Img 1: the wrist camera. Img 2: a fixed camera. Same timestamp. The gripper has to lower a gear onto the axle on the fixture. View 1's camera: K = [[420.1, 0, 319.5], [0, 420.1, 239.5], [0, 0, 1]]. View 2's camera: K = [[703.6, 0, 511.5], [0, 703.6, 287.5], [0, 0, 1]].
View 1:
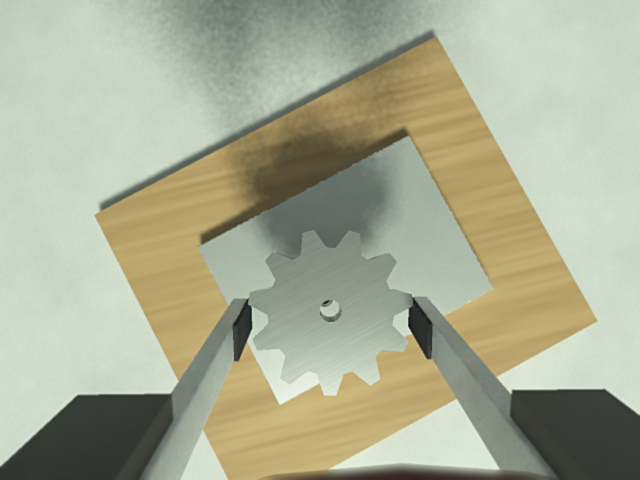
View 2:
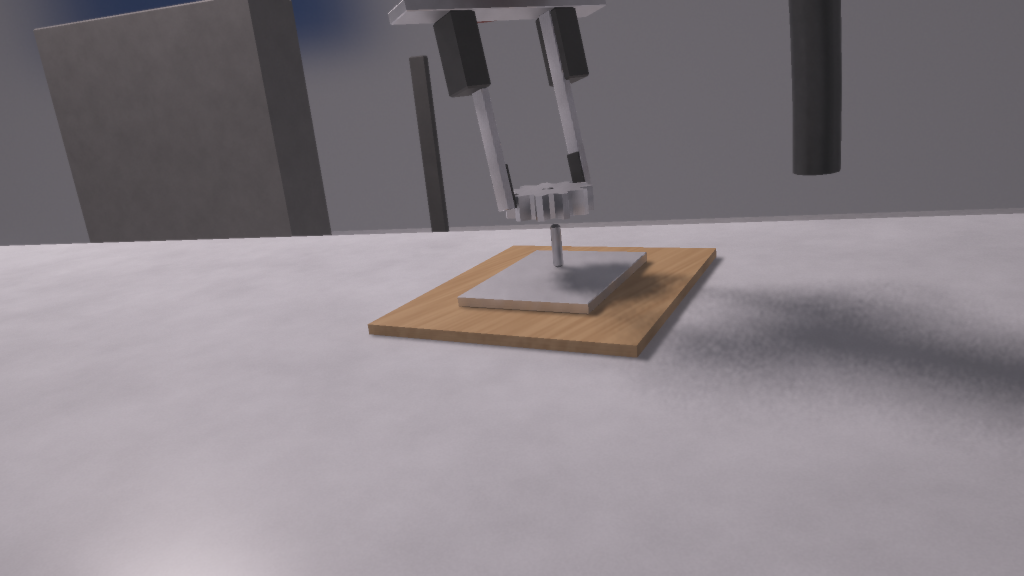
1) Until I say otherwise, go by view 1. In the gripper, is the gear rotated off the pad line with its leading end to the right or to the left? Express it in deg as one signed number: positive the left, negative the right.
0
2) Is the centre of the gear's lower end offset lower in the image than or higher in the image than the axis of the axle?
Lower
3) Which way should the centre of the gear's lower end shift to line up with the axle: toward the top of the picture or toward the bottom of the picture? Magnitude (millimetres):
Up, 1.9 mm
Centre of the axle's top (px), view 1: [324, 298]
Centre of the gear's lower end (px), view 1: [329, 306]
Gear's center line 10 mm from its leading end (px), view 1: [330, 309]
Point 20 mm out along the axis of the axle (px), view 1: [325, 304]
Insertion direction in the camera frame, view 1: [0.00, 0.06, 1.00]
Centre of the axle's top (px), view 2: [555, 224]
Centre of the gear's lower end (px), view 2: [550, 212]
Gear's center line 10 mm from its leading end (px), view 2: [548, 194]
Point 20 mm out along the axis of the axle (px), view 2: [552, 188]
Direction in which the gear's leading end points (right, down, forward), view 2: [0.10, 0.96, 0.28]
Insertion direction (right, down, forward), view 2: [0.10, 0.96, 0.28]
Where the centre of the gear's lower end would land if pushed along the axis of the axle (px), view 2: [551, 224]
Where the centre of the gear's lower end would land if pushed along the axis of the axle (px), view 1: [329, 304]
